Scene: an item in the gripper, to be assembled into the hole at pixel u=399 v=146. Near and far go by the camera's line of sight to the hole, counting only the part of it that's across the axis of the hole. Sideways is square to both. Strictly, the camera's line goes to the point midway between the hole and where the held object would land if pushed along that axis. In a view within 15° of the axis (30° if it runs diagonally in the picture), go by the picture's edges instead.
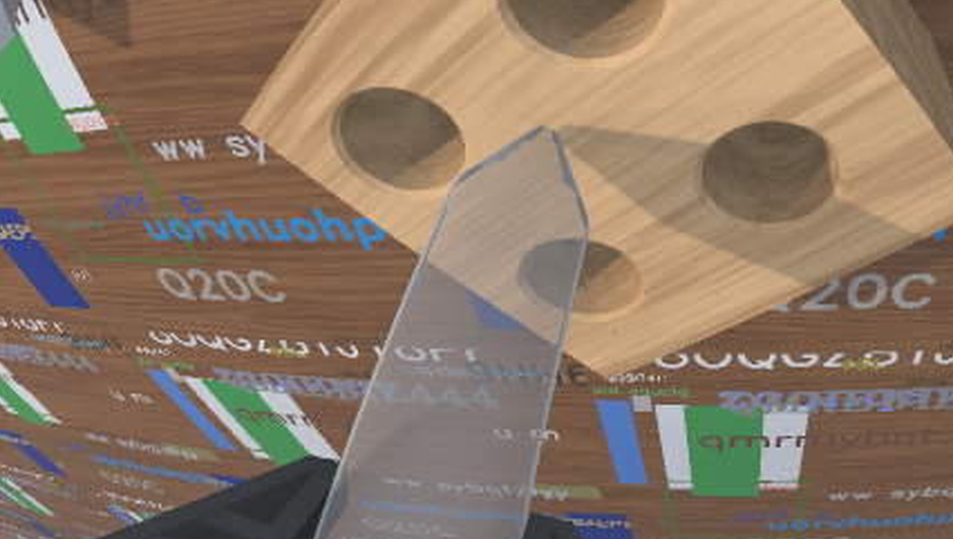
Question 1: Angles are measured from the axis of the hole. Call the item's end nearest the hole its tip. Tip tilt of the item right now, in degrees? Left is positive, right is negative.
-3.4°

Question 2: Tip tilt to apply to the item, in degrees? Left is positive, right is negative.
+3.4°

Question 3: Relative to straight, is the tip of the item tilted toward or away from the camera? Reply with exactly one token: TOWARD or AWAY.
AWAY

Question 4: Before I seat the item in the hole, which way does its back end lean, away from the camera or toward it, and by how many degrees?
Toward the camera, by 2.4 degrees.

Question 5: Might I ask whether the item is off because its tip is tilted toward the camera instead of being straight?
No

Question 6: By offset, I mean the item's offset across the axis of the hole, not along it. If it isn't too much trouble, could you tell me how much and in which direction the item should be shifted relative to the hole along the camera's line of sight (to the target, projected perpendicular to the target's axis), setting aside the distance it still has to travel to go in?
13.9 mm away from the camera

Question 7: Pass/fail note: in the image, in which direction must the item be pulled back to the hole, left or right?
Left
